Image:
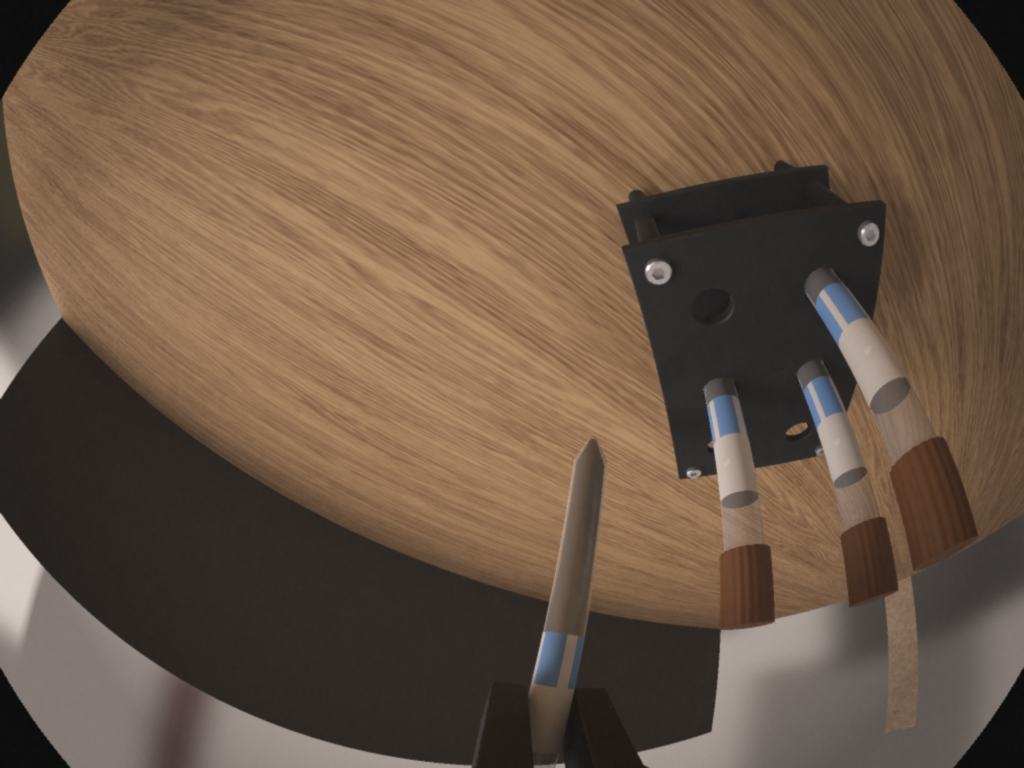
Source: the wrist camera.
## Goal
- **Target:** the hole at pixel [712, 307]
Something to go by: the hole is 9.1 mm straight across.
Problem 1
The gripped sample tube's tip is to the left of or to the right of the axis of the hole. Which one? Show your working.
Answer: Tip at [593, 438], hole at [712, 307]
Gap along the axis ≈ 7.3 mm
Pushed straight in, it lands at [594, 416]
Its miss has a component of 127.3 px left
Scale that way ≈ 4.18 px/mm
Offset = 127.3 / 4.18 = 30.5 mm
So: Left

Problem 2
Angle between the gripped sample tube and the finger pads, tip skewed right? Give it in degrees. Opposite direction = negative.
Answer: 5

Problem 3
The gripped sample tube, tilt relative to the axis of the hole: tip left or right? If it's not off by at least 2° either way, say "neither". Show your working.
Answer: Tip at [593, 438]
50 mm back along its center line: [563, 637]
If it were straight, that would be at [569, 638]
The difference has a component of 4.7 px left
At about 4.91 px/mm, that's 4.7 / 4.91 = 1.0 mm
Its back end leans asin(1.0 / 50) = 1° that way, so its tip points right
So: neither

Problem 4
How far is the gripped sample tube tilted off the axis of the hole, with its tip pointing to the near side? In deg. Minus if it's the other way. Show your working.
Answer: Tip at [593, 438]
50 mm back along its center line: [563, 637]
If it were straight, that would be at [569, 638]
The difference has a component of 1.0 px to the near side
At about 1.02 px/mm, that's 1.0 / 1.02 = 1.0 mm
Its back end leans asin(1.0 / 50) = 1° that way, so its tip points to the far side
So: -1

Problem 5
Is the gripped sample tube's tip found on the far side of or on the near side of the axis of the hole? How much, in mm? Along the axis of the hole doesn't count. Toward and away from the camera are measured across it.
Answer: Far side, 32.1 mm

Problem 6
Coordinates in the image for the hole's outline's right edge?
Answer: [733, 305]

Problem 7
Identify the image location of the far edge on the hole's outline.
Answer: [712, 324]

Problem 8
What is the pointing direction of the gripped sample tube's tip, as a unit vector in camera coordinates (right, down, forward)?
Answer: [0.22, -0.72, 0.66]

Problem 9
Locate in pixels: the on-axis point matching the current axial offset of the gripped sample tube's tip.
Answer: [720, 329]
